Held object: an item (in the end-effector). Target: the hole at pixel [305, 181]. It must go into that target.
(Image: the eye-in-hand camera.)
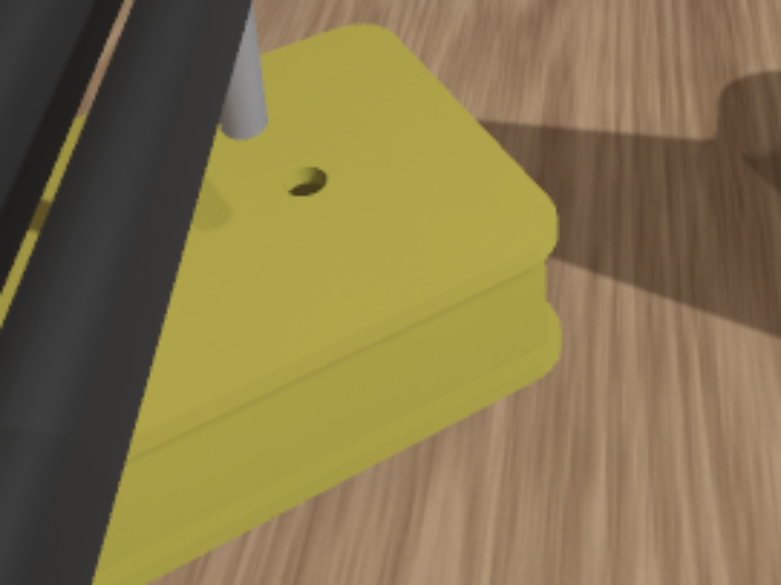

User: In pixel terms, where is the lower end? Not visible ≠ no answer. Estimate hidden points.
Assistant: [244, 126]
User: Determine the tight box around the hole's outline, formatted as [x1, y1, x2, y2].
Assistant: [283, 167, 327, 196]
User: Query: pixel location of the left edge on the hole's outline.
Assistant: [283, 185]
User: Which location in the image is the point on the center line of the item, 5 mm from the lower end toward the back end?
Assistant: [239, 88]
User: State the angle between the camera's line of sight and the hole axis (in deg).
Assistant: 51 deg
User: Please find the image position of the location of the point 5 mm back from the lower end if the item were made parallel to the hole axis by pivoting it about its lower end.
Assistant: [238, 86]
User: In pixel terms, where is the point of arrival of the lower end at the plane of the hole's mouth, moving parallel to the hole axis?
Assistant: [273, 304]
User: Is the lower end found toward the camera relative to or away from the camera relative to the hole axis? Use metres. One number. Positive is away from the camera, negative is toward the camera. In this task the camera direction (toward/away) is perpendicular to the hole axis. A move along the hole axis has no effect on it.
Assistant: -0.0192
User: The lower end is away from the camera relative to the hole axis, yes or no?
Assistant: no
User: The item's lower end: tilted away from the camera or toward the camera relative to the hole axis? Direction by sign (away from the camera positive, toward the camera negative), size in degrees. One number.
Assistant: 6
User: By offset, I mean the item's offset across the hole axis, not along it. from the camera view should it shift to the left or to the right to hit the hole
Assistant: to the right
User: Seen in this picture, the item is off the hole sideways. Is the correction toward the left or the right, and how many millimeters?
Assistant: Toward the right, 5.7 mm
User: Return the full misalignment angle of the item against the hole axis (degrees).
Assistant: 6 deg
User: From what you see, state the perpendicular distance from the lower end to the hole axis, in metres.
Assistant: 0.0201 m
